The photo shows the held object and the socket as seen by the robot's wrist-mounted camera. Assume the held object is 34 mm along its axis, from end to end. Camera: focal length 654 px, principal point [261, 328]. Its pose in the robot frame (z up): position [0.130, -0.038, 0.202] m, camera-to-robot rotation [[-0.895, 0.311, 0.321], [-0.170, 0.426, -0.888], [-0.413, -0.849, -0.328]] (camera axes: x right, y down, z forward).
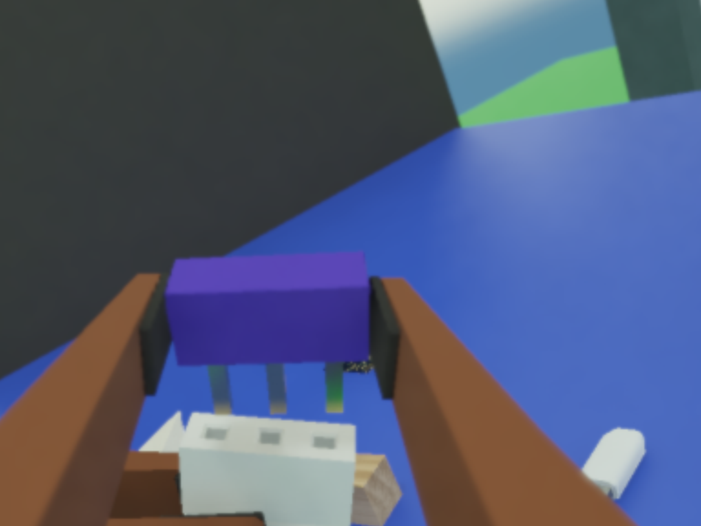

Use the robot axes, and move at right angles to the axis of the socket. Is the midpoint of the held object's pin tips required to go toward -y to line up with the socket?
no

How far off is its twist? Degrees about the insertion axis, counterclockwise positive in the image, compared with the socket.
+3

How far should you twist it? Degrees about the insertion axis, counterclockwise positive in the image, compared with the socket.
-3

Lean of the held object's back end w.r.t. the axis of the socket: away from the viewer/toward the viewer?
toward

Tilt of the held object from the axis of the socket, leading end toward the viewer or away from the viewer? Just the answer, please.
away

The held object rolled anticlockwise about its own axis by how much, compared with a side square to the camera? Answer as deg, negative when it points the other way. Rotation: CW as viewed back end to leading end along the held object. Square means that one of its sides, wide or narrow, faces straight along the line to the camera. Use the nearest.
-6

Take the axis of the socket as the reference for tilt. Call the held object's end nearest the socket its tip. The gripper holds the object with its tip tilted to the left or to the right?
The tip is tilted to the right.

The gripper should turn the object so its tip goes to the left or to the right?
So the tip goes to the left.

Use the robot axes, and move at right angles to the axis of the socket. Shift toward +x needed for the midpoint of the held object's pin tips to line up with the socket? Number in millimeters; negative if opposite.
1.6

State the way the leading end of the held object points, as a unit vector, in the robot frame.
[0.36, -0.17, -0.92]

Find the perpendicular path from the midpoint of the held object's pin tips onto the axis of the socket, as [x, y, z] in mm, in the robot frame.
[1.6, 1.4, 0.7]

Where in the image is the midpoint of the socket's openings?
[269, 435]

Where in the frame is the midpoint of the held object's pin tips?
[278, 408]

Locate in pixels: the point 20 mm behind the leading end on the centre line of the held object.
[272, 332]

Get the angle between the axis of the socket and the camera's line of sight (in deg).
55

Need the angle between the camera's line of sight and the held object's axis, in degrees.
48

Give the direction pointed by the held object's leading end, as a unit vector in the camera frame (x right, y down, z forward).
[0.08, 0.82, 0.57]

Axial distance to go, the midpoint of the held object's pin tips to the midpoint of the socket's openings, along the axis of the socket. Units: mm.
6.4 mm

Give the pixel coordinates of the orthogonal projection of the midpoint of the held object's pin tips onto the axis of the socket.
[269, 410]

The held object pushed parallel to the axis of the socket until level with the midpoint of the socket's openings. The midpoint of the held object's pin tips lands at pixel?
[278, 433]
